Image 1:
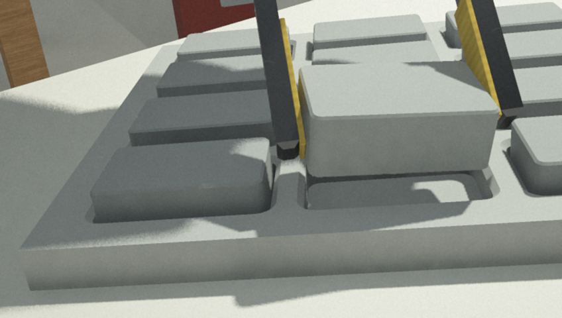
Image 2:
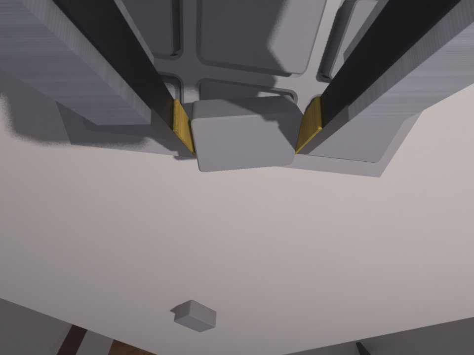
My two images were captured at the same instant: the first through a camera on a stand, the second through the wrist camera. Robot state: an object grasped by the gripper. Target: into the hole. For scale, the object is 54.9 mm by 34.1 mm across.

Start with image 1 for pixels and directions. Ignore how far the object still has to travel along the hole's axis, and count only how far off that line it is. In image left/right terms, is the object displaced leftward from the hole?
Yes
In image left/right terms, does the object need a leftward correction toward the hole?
No
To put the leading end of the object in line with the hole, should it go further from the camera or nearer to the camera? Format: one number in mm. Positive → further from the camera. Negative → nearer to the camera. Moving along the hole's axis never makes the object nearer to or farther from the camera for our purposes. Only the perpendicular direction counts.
1
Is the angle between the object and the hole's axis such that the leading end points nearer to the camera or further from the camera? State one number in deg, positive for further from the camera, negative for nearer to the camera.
7
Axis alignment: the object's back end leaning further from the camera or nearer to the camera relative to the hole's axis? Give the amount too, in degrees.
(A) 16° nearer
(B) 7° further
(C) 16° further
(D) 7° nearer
D
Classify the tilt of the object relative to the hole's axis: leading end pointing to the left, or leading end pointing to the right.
left
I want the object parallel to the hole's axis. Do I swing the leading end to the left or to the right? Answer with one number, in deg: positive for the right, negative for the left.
8
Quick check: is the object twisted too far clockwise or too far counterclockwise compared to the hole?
counterclockwise
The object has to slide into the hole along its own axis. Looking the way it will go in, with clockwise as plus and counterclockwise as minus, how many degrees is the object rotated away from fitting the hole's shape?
-8°
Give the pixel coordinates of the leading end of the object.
(388, 144)
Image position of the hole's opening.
(392, 173)
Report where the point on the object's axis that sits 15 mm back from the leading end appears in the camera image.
(392, 102)
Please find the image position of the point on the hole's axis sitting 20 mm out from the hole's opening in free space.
(390, 116)
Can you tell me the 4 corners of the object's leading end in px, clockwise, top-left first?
(298, 121), (454, 115), (487, 169), (311, 177)
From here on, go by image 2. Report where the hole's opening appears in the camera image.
(243, 117)
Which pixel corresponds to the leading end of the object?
(242, 125)
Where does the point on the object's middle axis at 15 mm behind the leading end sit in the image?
(246, 139)
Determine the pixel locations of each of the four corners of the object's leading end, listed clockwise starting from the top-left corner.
(192, 101), (290, 95), (282, 144), (200, 150)
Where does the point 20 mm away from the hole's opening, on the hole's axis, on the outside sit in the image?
(245, 130)
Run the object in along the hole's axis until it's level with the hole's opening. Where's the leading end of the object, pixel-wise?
(241, 118)
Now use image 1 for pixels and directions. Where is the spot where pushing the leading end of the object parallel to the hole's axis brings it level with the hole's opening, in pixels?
(389, 174)
